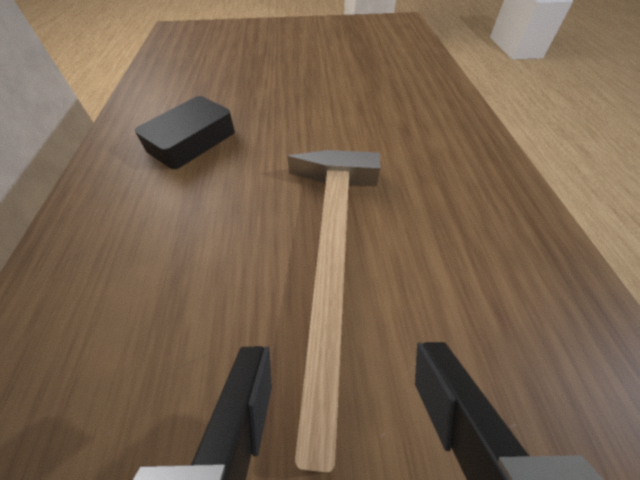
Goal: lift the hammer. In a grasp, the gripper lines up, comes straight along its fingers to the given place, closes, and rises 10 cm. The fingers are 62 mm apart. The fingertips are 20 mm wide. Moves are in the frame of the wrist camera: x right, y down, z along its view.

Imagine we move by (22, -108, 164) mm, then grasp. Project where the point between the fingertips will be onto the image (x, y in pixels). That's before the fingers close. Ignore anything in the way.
(353, 183)

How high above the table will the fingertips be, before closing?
17 mm

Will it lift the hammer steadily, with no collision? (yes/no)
yes

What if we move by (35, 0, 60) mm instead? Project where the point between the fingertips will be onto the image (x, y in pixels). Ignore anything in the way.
(392, 326)

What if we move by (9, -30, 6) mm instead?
(361, 292)
